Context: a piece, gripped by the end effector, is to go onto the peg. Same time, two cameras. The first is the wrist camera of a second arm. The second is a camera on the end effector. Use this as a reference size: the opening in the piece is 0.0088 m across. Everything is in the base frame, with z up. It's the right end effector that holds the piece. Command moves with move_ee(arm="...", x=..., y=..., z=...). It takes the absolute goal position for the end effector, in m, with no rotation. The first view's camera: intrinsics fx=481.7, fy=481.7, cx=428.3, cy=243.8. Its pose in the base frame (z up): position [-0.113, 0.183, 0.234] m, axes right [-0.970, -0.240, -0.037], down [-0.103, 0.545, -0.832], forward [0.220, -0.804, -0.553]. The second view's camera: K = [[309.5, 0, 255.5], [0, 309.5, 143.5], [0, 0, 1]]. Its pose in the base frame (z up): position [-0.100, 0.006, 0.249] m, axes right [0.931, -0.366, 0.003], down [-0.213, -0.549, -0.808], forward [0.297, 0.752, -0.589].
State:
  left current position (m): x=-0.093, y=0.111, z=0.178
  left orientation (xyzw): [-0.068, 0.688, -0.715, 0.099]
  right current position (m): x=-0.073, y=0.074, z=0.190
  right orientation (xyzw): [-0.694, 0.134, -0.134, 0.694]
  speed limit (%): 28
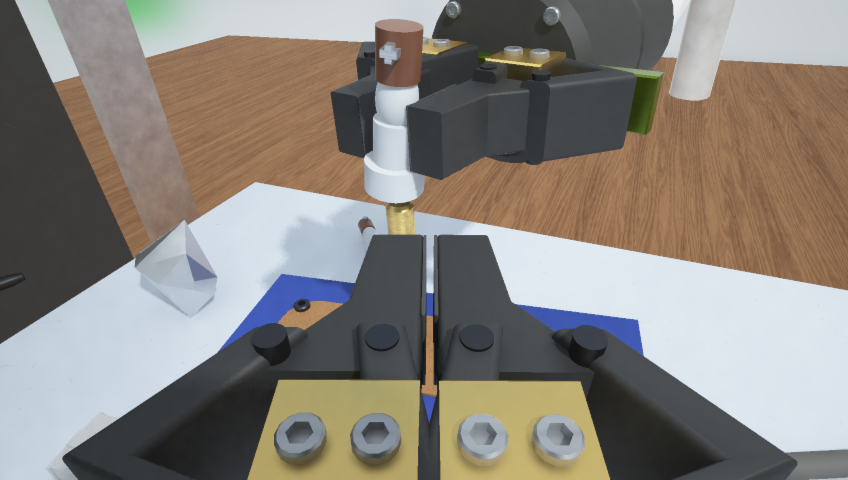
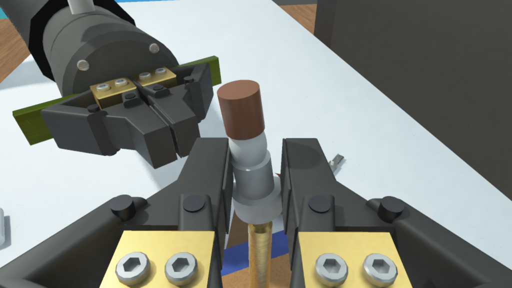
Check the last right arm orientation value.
[-0.694, 0.134, -0.134, 0.694]
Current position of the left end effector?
x=-0.093, y=0.111, z=0.178
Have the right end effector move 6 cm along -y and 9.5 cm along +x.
move_ee(arm="right", x=0.022, y=0.014, z=0.190)
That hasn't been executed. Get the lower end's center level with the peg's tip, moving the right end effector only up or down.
move_ee(arm="right", x=-0.073, y=0.074, z=0.184)
